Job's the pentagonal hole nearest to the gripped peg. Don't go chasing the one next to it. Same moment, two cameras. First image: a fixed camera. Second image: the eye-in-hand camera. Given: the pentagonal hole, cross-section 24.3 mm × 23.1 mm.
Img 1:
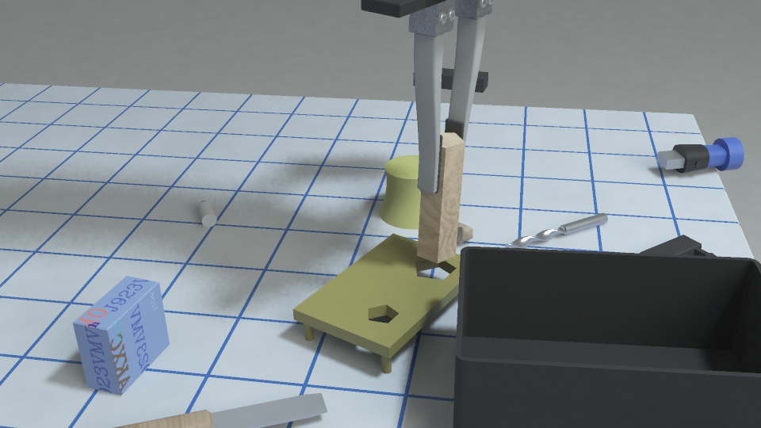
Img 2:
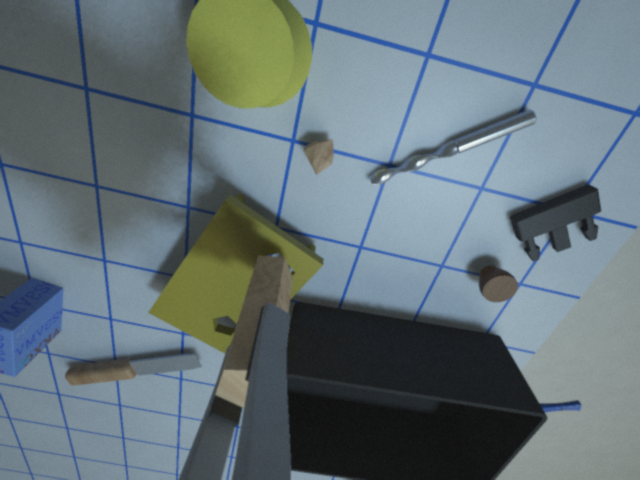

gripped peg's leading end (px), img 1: (435, 252)
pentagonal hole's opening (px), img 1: (434, 268)
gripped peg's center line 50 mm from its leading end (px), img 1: (441, 173)
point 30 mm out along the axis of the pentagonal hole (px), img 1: (435, 222)
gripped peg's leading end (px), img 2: (272, 271)
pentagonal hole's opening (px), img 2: (272, 271)
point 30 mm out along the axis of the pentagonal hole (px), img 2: (261, 307)
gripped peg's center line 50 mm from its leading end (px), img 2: (256, 343)
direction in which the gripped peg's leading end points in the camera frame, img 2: [0.00, -0.49, 0.87]
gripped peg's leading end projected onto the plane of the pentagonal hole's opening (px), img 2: (274, 263)
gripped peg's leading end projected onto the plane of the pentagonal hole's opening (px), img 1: (435, 263)
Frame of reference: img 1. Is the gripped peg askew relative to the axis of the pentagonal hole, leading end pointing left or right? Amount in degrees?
left, 3 deg
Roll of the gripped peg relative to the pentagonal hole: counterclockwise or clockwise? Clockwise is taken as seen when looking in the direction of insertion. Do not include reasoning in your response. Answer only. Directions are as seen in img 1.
clockwise
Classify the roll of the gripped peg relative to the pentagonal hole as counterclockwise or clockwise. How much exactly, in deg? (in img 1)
clockwise, 19 deg
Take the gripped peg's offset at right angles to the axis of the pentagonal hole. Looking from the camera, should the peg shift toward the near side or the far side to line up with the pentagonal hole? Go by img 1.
Near side
